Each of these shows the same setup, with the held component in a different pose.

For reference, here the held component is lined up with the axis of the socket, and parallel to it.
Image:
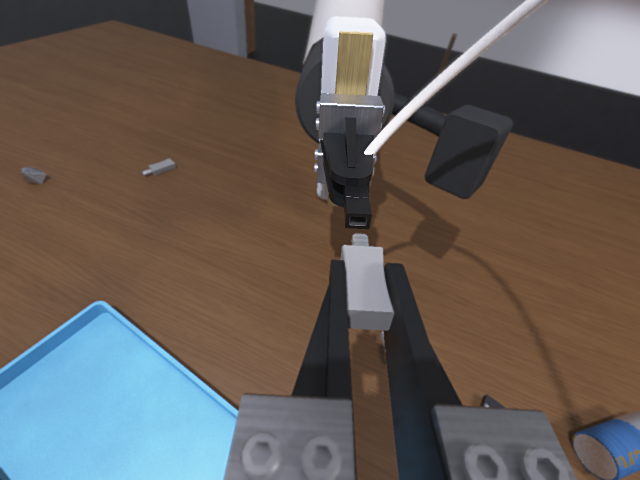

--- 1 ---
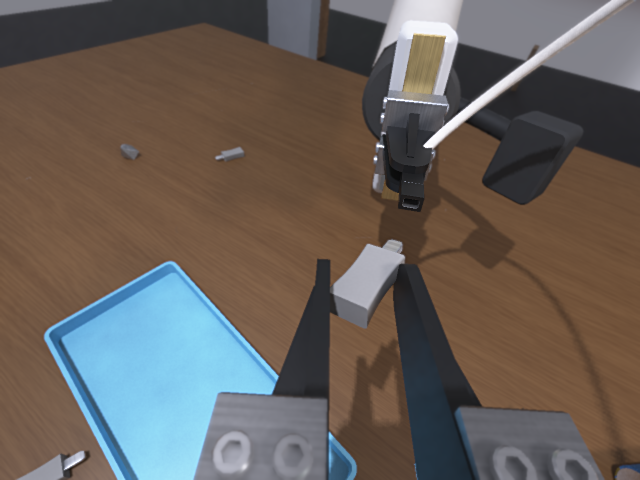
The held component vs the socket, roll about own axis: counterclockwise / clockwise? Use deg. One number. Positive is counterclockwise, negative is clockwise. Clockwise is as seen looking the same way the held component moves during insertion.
7
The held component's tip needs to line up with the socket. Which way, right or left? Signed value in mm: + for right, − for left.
4.3
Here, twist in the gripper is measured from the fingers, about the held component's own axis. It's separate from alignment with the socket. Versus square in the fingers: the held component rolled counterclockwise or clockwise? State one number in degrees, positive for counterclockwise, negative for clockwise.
7
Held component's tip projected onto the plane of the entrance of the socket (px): [399, 202]

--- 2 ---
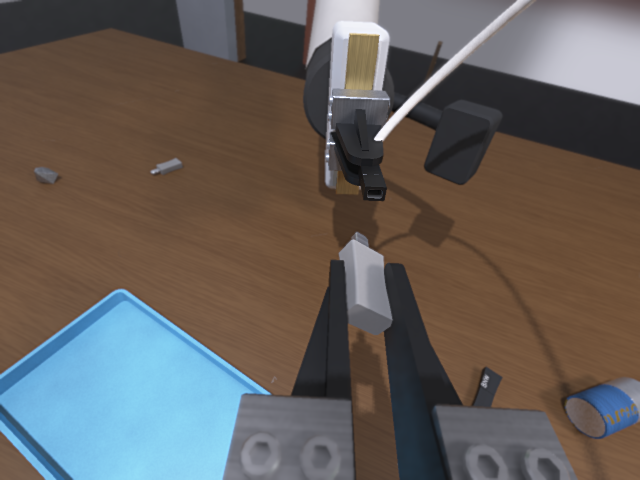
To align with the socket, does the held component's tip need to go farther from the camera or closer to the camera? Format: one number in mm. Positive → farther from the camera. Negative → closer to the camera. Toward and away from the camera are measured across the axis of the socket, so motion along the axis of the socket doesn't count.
3.3
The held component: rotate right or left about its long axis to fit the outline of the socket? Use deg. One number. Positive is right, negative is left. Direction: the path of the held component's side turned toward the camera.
-31
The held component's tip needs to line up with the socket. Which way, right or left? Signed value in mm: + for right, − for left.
8.4
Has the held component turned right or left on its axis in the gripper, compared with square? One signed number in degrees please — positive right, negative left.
31
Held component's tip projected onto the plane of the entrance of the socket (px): [352, 191]

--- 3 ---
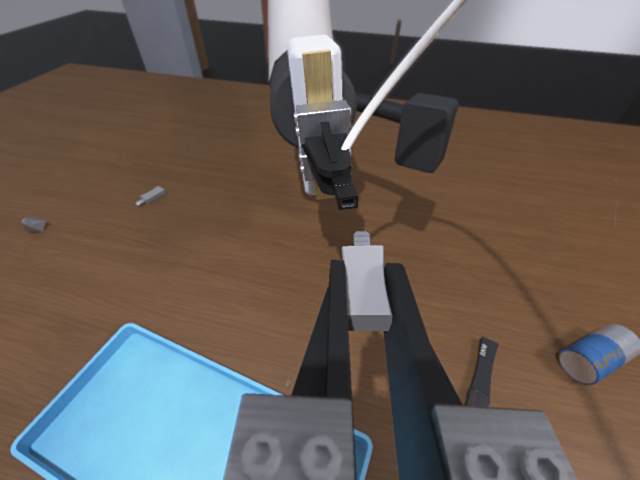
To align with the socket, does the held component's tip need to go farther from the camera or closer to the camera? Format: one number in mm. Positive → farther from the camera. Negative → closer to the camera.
11.9
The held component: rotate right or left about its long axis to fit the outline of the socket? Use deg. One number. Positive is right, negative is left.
2
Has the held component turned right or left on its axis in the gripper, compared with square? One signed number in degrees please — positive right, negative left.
-8
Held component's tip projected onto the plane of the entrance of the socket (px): [342, 180]

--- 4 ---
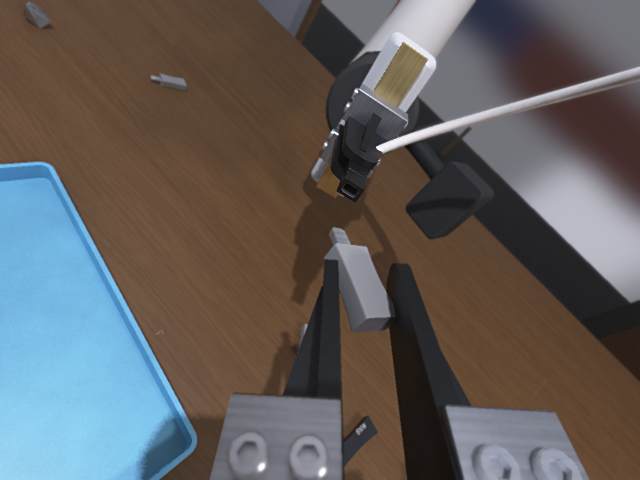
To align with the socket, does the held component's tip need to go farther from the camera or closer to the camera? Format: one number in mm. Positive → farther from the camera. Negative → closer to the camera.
-2.8
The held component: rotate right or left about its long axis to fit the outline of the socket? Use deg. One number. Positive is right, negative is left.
0
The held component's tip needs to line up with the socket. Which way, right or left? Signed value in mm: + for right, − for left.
0.9
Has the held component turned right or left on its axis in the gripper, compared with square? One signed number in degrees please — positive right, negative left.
28
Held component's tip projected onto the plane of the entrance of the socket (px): [346, 196]

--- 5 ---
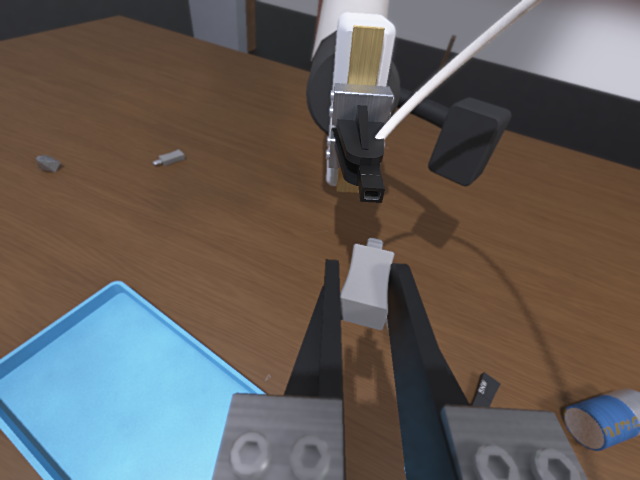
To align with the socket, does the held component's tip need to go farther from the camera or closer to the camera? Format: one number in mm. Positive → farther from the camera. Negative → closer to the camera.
-2.0
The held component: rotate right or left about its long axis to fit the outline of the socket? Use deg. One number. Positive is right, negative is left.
-1
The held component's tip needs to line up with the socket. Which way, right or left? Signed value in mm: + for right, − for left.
1.4
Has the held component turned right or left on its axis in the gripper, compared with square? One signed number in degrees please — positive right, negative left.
3
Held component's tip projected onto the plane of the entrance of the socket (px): [369, 200]

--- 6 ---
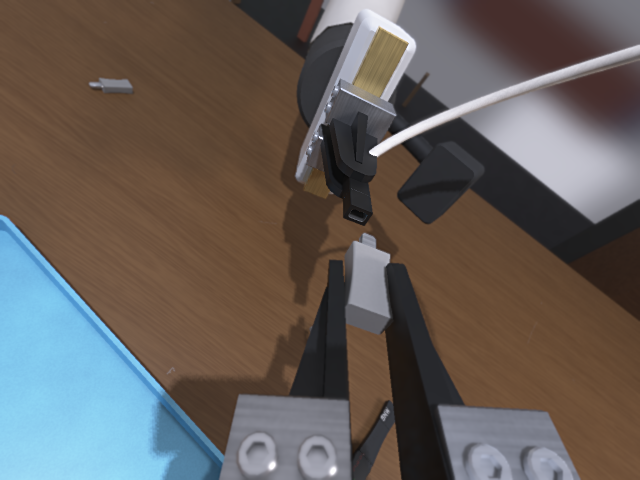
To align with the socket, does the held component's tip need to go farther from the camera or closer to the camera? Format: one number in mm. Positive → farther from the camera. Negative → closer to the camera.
-1.4
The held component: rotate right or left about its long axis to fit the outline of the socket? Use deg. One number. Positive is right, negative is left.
3
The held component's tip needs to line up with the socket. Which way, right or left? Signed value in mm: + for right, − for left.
-2.5
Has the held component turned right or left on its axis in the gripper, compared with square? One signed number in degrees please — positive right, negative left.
19
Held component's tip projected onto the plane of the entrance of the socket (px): [365, 218]

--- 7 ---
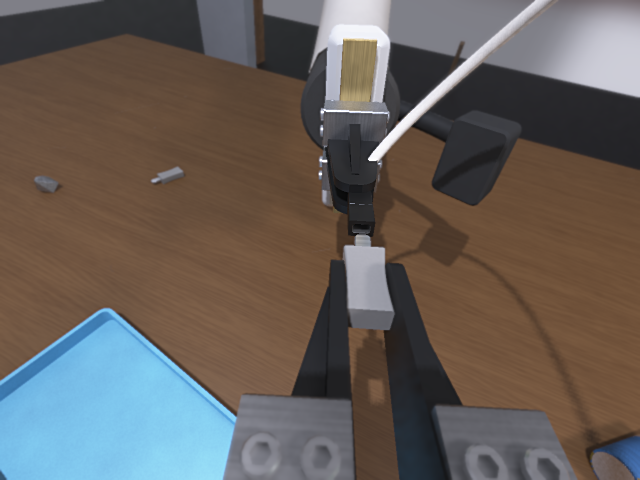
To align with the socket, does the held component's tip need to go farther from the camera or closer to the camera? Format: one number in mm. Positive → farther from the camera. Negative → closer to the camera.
0.0
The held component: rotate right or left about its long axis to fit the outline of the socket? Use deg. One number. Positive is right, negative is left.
0
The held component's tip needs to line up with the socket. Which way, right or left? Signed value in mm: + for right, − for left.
0.0
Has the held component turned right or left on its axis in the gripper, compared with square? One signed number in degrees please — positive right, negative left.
-1
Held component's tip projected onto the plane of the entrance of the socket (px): [361, 228]
